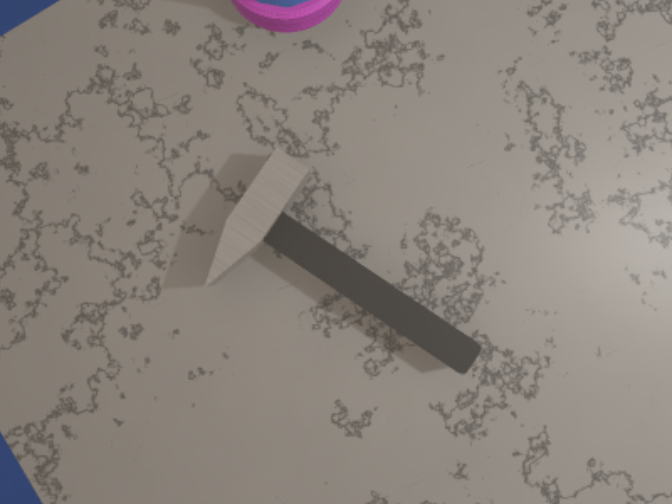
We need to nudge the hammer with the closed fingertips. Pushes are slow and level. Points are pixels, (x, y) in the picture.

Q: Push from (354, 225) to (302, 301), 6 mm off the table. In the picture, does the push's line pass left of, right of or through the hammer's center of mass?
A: Right of it

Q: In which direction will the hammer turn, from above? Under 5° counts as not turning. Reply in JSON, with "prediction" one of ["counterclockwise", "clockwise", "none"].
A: {"prediction": "clockwise"}
